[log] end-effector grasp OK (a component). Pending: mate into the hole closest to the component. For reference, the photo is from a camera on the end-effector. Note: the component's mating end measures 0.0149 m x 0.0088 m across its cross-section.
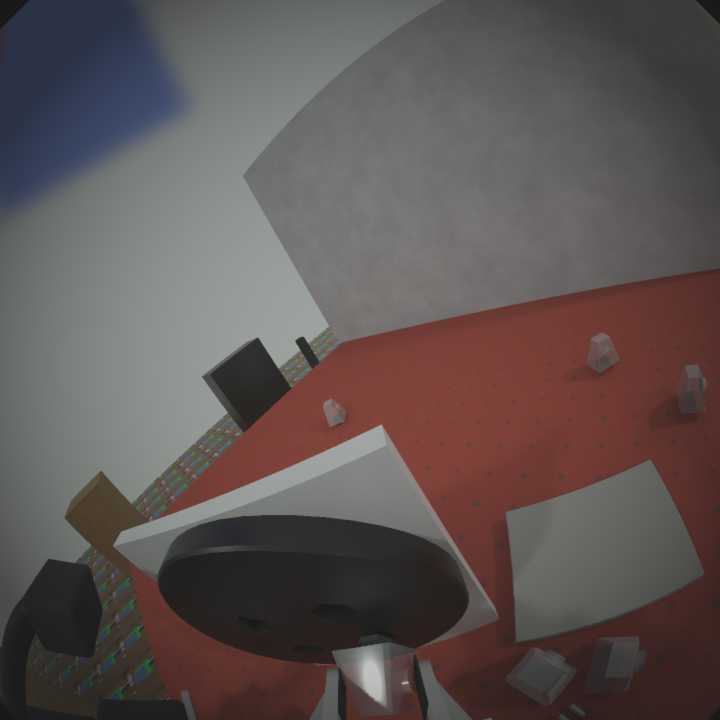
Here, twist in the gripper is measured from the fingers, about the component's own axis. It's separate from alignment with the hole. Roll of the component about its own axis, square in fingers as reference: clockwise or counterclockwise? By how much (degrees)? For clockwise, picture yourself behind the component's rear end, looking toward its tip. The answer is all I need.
25.2 degrees counterclockwise

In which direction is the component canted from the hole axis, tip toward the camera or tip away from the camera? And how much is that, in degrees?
4.5 degrees toward

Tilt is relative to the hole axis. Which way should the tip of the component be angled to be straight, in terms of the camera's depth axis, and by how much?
Away from the camera, 4.5°

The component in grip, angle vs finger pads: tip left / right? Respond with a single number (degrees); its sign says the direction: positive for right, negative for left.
0.2

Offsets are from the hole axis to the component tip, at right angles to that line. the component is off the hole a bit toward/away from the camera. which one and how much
toward, 5 mm
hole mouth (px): (381, 637)
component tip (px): (376, 638)
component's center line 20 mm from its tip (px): (380, 678)
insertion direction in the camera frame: [-0.07, -0.36, 0.93]
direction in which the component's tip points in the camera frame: [-0.07, -0.43, 0.90]
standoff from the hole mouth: 2 mm
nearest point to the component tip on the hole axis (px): (381, 640)
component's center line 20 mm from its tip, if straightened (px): (380, 678)
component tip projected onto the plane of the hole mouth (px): (375, 634)
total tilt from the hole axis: 4.5 degrees
